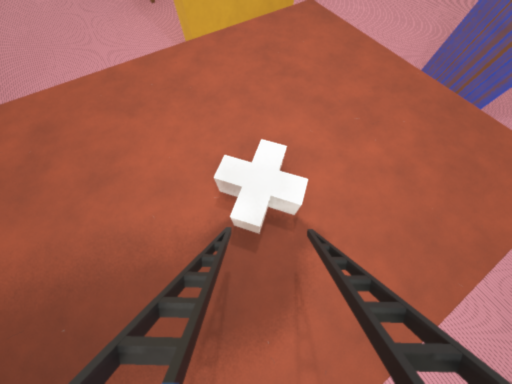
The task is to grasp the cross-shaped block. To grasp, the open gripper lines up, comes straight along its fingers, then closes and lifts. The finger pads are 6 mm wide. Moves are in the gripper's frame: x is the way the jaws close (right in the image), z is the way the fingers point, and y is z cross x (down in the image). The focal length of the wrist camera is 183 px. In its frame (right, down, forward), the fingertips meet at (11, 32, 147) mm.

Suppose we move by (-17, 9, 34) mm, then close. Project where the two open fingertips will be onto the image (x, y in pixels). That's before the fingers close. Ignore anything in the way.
(218, 225) and (279, 226)

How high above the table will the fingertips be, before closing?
19 mm

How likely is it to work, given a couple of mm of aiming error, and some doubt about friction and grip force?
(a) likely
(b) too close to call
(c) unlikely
b

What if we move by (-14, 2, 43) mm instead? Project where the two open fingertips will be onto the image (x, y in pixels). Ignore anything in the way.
(223, 215) and (282, 216)

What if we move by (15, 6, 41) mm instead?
(251, 220) and (310, 221)
